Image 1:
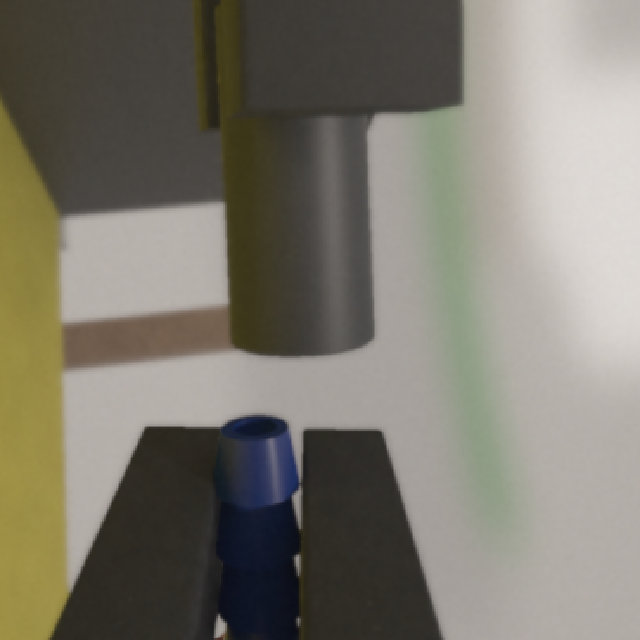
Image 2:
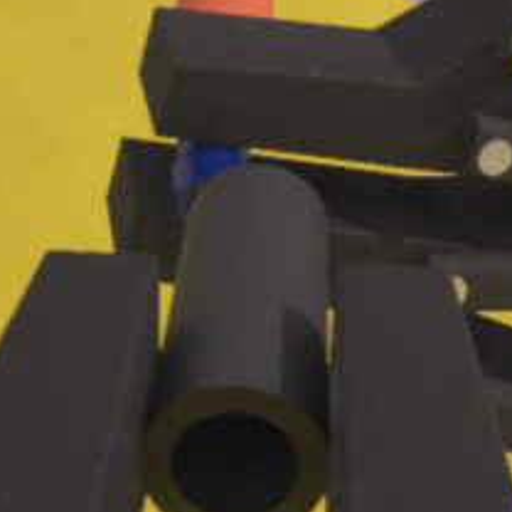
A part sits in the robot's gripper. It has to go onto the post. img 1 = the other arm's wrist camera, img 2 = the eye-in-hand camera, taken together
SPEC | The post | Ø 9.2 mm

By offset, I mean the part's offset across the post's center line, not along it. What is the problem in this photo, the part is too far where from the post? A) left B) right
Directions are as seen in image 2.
B
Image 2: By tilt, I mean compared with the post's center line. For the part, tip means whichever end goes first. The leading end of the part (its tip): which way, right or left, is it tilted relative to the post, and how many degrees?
Right, 2.9°
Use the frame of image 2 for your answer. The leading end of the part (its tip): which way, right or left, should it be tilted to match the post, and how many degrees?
Left, 2.9°
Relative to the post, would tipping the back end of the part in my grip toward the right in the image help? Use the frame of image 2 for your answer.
Yes
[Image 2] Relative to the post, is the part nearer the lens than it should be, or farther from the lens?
Nearer
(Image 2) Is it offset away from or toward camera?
Toward
